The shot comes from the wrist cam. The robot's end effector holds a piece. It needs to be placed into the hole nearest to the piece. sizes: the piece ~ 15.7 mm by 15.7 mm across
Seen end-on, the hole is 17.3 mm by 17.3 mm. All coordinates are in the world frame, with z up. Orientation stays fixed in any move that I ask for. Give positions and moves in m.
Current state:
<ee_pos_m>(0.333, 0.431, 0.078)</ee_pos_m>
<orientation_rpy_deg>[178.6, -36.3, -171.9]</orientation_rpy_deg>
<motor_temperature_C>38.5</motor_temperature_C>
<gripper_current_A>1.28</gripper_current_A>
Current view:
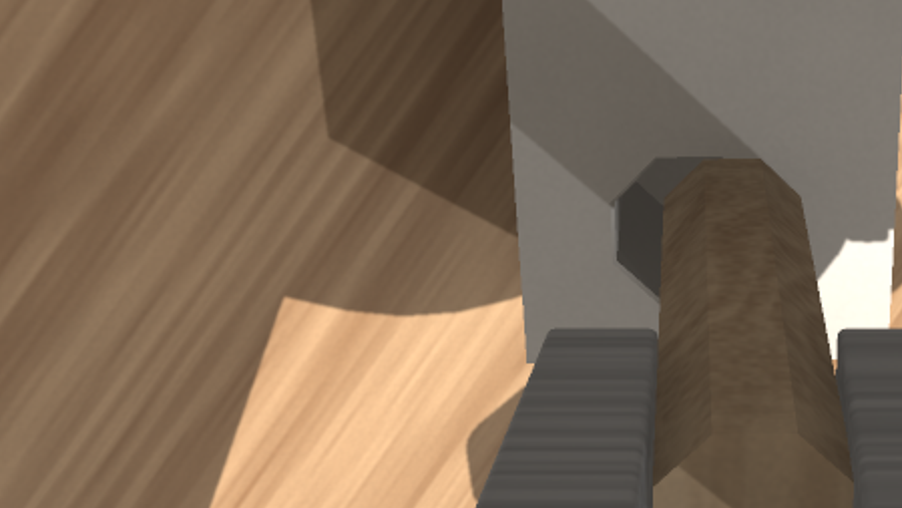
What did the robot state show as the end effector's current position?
(0.333, 0.431, 0.078)
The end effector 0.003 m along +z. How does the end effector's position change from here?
(0.000, 0.000, 0.003)
